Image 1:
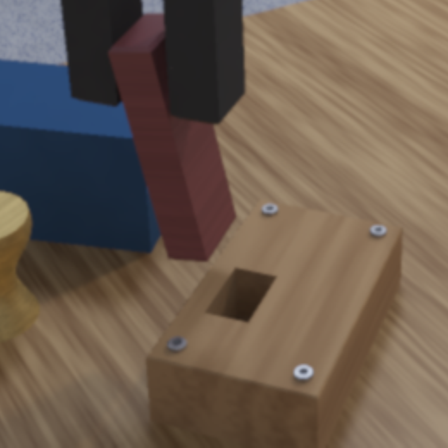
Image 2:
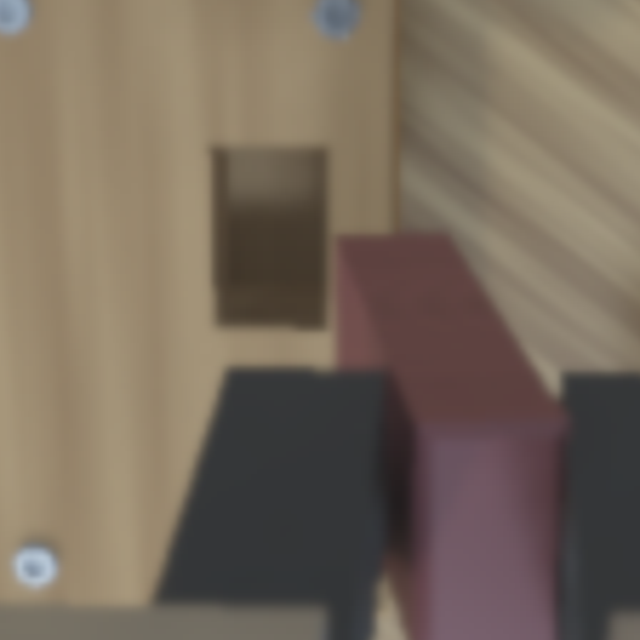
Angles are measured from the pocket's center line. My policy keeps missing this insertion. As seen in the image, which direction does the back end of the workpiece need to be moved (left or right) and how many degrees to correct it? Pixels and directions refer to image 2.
Left, 8.3 degrees

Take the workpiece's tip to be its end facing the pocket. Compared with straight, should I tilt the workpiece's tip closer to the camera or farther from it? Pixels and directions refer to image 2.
Closer to the camera.

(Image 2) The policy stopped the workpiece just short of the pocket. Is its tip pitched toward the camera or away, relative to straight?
Its tip is pitched away from the camera.

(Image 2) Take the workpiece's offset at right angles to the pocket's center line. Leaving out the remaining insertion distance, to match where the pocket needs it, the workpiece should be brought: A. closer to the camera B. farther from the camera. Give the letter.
A

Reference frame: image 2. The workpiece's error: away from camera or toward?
Away from the camera.

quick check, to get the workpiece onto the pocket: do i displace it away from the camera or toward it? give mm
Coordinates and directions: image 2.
toward the camera, 2.8 mm

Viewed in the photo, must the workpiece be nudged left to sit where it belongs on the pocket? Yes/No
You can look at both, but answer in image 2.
Yes

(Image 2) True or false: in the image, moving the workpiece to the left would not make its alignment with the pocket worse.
True

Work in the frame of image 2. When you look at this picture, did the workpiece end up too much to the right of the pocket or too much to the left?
right
